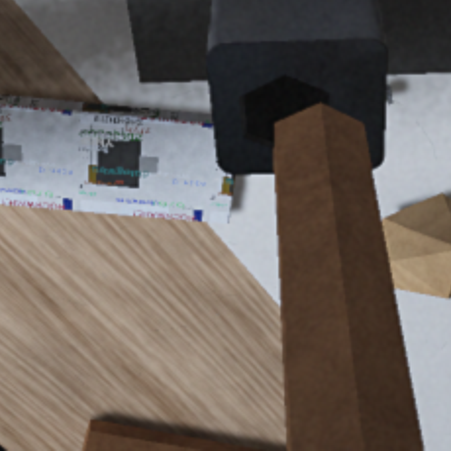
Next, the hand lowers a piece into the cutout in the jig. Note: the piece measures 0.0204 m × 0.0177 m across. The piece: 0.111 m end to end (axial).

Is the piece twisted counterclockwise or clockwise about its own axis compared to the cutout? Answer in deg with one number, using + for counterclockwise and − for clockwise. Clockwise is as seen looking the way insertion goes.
-4
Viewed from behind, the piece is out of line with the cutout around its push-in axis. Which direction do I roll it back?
Counterclockwise
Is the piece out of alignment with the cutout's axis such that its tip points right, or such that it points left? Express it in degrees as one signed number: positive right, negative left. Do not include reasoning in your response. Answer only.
-2
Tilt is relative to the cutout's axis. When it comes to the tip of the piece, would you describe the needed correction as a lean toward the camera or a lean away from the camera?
Toward
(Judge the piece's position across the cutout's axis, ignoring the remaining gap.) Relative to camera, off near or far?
Near
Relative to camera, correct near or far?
Far
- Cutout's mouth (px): (287, 115)
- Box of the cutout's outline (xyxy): [244, 79, 329, 149]
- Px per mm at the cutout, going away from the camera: 3.5
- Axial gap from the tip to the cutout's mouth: 15.2 mm
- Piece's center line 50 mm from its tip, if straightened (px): (332, 369)
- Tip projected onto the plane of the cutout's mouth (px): (315, 94)
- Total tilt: 3°
